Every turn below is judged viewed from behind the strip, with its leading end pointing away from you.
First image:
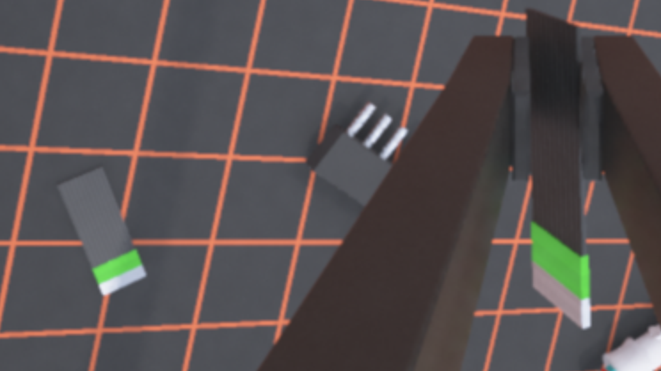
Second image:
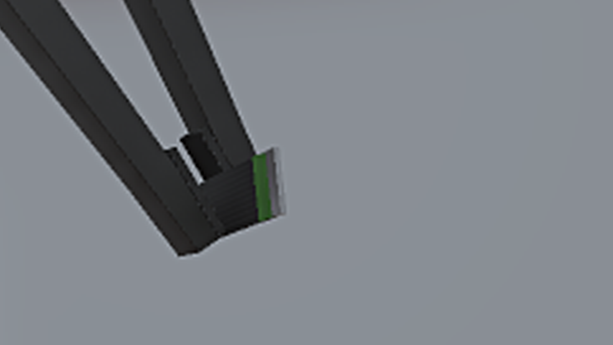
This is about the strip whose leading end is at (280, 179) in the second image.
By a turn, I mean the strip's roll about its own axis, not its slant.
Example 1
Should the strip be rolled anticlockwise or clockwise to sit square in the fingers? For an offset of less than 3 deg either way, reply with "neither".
clockwise
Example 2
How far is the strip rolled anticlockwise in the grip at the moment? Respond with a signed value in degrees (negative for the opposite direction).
+29
